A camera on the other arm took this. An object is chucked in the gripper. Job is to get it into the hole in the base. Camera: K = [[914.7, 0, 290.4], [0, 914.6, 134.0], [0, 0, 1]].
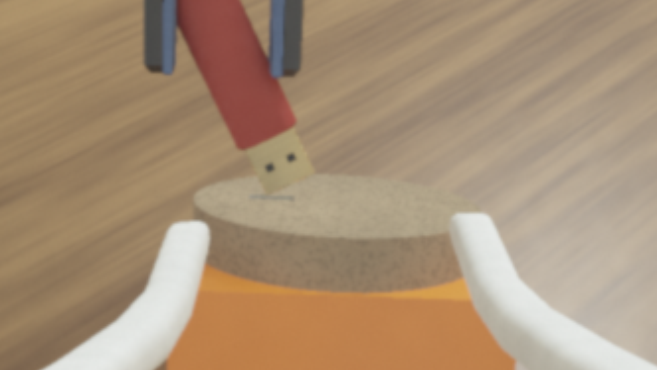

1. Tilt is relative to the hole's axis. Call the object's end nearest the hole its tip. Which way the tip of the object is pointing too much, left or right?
It points too much to the right.
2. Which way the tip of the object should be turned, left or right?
It should be turned to the left.
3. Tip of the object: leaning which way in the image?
Right
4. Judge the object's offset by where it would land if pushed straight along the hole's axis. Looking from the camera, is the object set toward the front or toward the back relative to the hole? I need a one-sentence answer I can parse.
It is set toward the front.
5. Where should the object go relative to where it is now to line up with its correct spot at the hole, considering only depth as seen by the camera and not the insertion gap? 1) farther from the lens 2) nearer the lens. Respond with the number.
1
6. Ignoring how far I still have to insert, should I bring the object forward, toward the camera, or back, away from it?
I should bring it back.
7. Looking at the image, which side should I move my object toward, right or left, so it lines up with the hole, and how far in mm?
Left, 4.4 mm
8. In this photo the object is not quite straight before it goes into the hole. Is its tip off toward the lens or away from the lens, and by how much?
Away from the lens, 5°
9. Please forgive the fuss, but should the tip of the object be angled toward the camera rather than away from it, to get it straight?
Yes
